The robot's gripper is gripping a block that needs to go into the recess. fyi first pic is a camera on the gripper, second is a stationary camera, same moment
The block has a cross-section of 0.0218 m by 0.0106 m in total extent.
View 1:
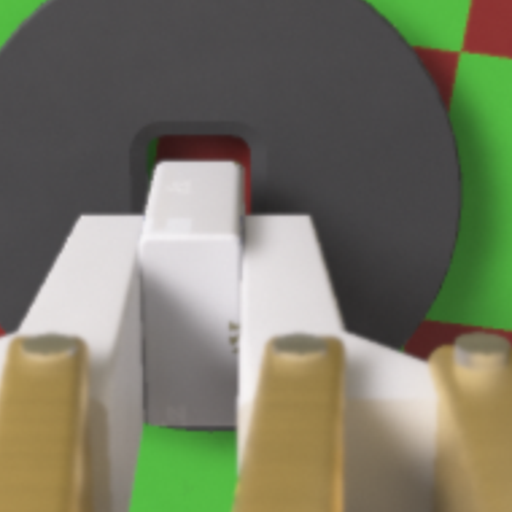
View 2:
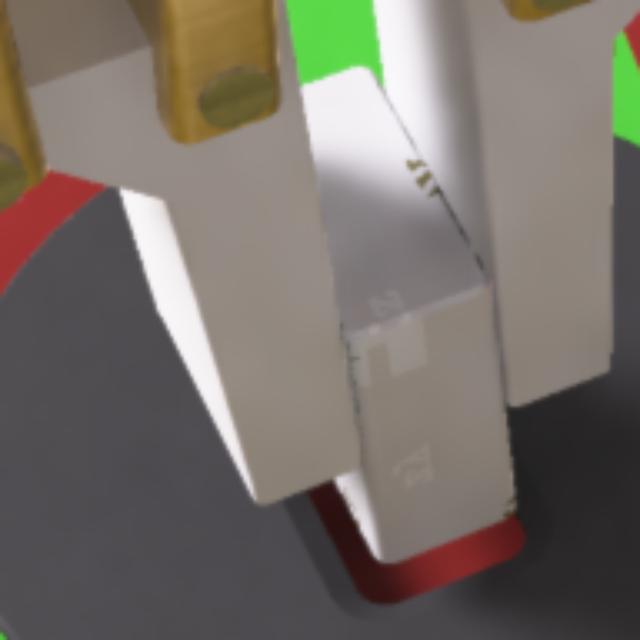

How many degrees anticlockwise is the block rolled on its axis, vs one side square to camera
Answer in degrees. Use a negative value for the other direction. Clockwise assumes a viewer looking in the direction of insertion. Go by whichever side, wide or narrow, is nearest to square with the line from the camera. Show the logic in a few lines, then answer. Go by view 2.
Across its leading end, its midline runs from (328, 455) to (455, 406)
Square to the camera, that would run from (323, 441) to (460, 420)
So it's rolled about 16° anticlockwise
=> 16
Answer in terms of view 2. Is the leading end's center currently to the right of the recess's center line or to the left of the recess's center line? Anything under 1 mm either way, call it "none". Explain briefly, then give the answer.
Leading end at (392, 430), recess at (387, 451)
Gap along the axis ≈ 3.4 mm
Pushed straight in, it lands at (396, 459)
Its miss has a component of 7.8 px to the right
Scale that way ≈ 14.07 px/mm
Offset = 7.8 / 14.07 = 0.6 mm
=> none
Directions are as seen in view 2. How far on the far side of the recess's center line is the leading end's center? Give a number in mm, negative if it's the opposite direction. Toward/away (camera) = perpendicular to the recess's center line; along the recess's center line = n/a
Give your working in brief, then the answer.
View 2: leading end at (392, 430), recess at (387, 451)
View 1: leading end at (201, 247), recess at (199, 230)
Let g be the gap along the axis, d the offset away from view 2's camera, and s the offset to the right in view 2
s ≈ 0.6 mm
In view 2 it looks 1.4 mm out along the axis: 0.6 g + 0.8 d = 1.4
In view 1 it looks 2.0 mm out along the axis: 0.33 g - 0.93 d + 0.15 s = 2.0
Solving: g = 3.4 mm, d = -0.8 mm
=> -0.8
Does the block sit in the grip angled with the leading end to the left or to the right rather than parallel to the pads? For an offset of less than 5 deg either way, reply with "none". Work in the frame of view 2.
none
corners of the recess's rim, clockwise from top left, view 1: (145, 137), (250, 137), (250, 320), (150, 320)
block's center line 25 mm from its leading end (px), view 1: (192, 328)
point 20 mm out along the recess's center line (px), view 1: (192, 290)
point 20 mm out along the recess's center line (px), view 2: (361, 278)
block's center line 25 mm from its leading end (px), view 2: (359, 209)
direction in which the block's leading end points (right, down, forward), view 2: [-0.03, 0.62, 0.78]
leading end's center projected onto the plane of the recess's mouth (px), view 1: (202, 237)
